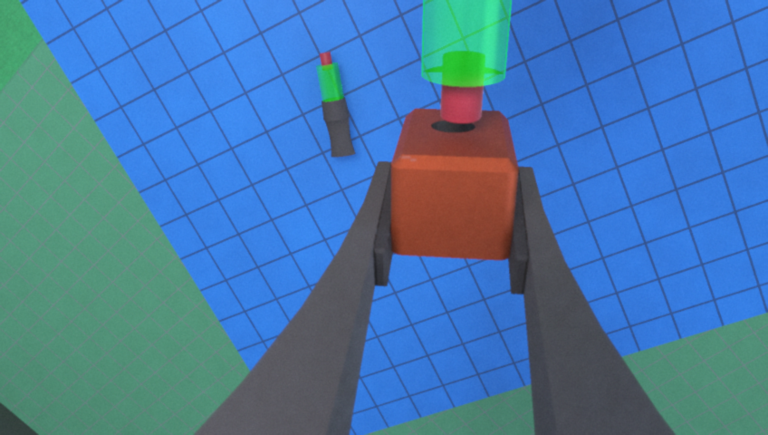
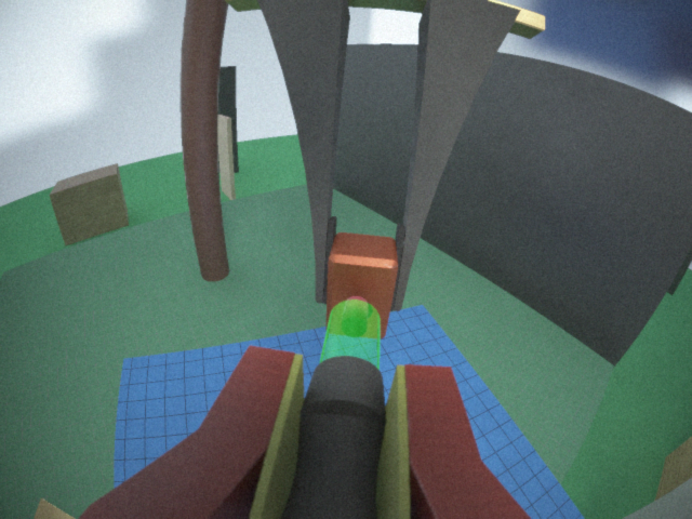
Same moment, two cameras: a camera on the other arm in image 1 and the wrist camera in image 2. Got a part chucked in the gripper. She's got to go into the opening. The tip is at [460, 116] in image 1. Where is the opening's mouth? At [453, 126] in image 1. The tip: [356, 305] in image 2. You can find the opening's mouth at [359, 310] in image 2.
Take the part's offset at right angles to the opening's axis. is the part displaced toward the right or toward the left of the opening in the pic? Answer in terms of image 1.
toward the right

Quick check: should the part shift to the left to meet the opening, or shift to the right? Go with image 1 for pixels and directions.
It should shift to the left.

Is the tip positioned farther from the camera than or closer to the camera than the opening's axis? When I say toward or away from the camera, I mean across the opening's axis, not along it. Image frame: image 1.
Closer

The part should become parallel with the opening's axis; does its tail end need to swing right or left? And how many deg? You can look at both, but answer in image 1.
0°

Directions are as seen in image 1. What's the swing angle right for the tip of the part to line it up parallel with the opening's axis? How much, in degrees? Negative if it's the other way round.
0
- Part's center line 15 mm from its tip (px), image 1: [466, 19]
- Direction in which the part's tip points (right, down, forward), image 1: [0.00, 0.88, 0.47]
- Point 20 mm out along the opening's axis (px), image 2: [355, 361]
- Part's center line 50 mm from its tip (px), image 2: [335, 481]
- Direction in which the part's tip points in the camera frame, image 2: [0.09, -0.45, 0.89]
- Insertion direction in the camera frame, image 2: [0.09, -0.48, 0.87]
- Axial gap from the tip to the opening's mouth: 0.27 cm
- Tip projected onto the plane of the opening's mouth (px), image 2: [357, 299]
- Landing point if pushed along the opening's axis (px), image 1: [459, 133]
